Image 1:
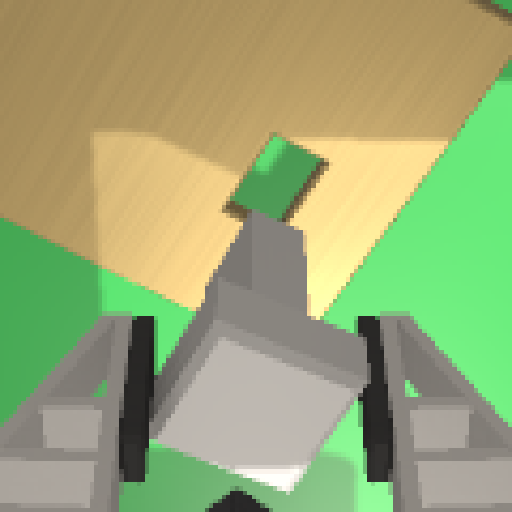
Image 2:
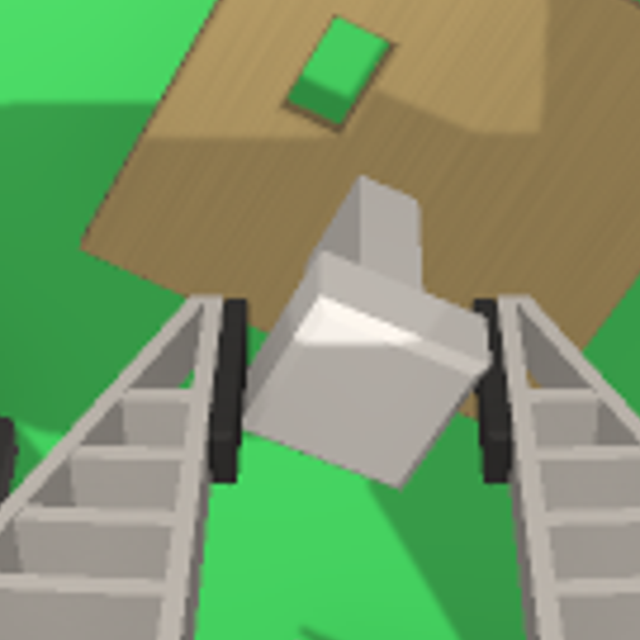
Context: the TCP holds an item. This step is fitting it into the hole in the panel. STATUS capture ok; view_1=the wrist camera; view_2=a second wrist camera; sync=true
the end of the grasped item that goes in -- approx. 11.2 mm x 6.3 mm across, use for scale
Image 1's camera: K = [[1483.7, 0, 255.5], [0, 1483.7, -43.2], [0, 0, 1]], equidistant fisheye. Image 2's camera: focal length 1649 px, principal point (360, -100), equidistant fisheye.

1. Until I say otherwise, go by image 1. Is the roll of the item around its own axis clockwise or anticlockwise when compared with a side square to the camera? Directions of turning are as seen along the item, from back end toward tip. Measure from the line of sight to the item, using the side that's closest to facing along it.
Clockwise

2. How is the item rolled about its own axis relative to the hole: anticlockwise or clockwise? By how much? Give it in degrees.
Anticlockwise, 2°

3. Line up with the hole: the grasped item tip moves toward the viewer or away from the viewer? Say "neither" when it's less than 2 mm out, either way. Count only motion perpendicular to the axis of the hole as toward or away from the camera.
Away

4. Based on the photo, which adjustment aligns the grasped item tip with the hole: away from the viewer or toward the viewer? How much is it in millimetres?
Away, 5.0 mm

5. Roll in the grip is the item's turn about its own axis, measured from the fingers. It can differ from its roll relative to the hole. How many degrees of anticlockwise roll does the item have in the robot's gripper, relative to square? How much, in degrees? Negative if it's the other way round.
-27

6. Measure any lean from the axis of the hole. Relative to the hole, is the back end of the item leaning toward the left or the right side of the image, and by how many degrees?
Toward the right side, 2 degrees

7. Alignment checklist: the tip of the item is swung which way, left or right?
left
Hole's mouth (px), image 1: (275, 187)
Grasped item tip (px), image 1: (254, 259)
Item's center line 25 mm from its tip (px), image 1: (254, 405)
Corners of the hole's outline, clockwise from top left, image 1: (274, 136), (326, 163), (276, 235), (224, 210)
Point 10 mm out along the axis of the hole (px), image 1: (272, 232)
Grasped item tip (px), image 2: (361, 231)
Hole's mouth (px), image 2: (338, 78)
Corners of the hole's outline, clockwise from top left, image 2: (336, 18), (396, 47), (340, 137), (281, 109)
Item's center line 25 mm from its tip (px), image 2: (362, 393)
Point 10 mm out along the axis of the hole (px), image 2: (341, 122)
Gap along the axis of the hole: 23.1 mm
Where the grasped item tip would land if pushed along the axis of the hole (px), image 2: (352, 119)
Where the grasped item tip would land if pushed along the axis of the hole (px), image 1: (263, 151)
